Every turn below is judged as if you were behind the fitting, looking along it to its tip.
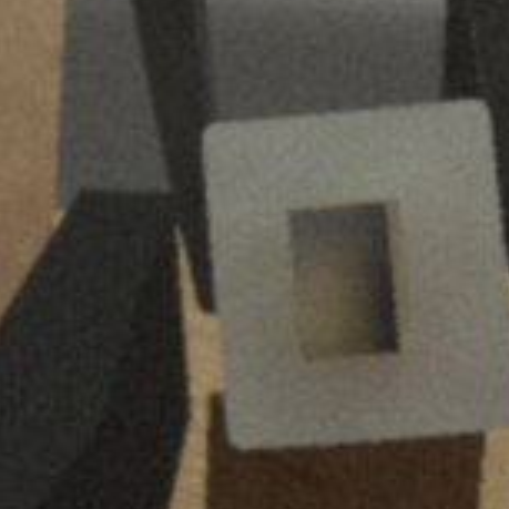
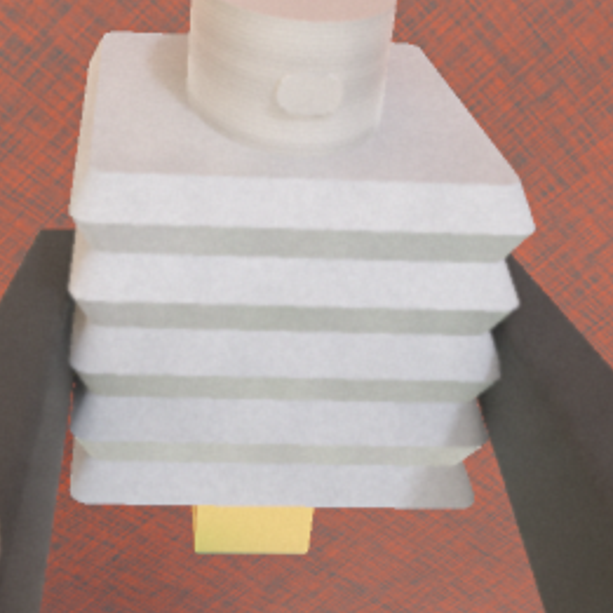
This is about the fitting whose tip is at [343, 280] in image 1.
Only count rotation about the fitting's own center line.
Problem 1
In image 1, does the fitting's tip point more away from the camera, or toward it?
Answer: Toward

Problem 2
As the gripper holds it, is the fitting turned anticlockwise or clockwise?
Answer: Anticlockwise
